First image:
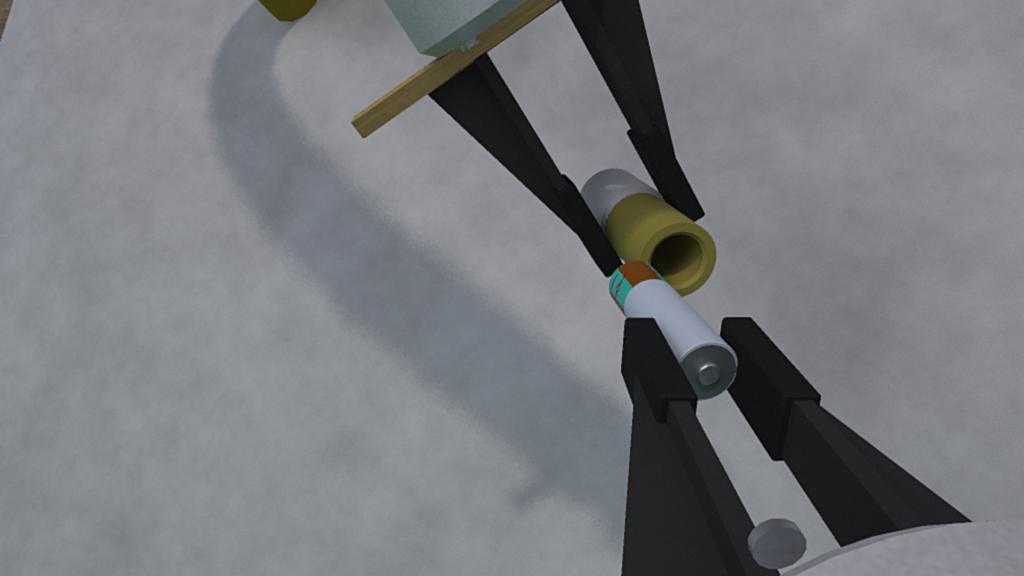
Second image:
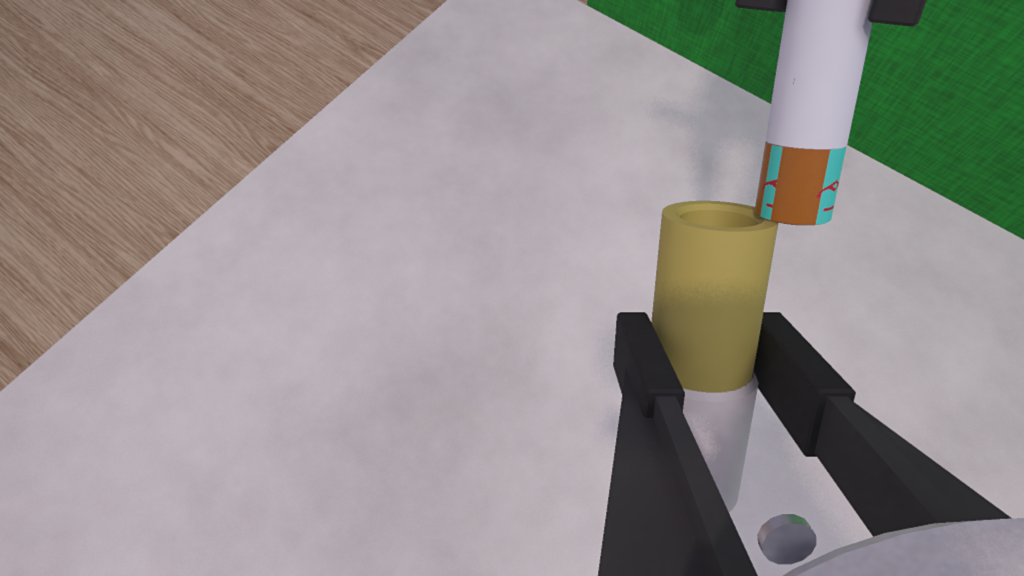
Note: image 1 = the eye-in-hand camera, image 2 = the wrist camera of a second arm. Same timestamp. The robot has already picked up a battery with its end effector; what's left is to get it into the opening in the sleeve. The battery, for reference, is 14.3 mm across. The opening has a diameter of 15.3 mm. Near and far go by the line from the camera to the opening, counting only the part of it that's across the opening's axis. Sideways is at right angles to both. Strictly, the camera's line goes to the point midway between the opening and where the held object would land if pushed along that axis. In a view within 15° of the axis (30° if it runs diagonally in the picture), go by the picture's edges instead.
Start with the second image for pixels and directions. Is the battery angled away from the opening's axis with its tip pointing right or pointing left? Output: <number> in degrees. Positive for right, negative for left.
0
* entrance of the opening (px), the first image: (678, 261)
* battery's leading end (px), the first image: (633, 283)
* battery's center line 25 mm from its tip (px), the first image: (664, 321)
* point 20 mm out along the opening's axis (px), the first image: (707, 287)
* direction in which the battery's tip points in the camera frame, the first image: [-0.13, -0.38, 0.92]
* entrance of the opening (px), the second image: (719, 214)
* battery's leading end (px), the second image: (791, 216)
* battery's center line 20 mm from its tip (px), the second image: (810, 113)
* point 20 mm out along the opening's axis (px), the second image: (732, 113)
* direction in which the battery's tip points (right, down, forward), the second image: [0.00, 0.92, 0.38]
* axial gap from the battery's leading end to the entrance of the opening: 0.2 mm
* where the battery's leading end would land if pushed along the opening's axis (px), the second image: (791, 217)
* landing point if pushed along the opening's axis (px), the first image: (632, 283)
